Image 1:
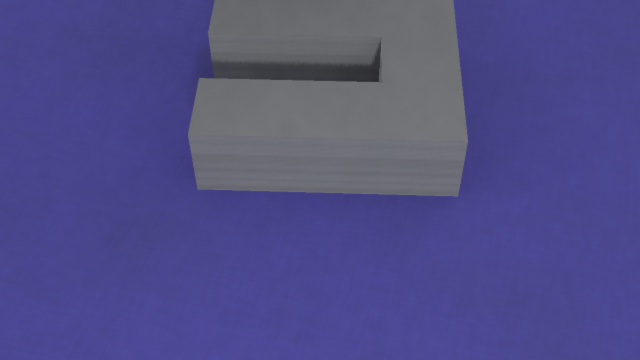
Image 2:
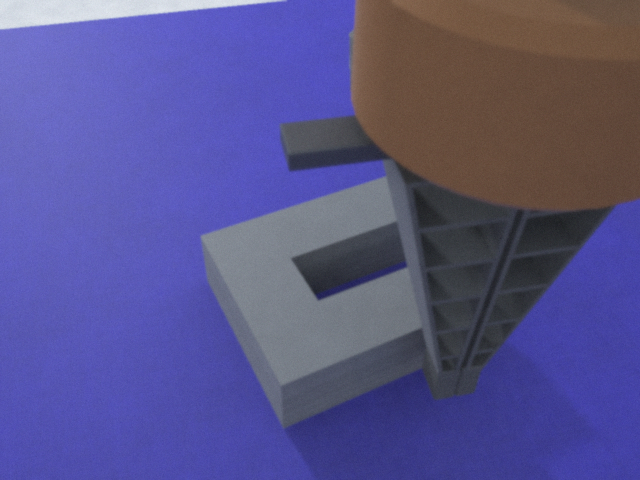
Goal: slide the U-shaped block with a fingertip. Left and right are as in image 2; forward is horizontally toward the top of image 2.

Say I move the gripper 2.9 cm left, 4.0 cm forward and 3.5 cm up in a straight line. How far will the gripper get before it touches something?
About 0.9 cm
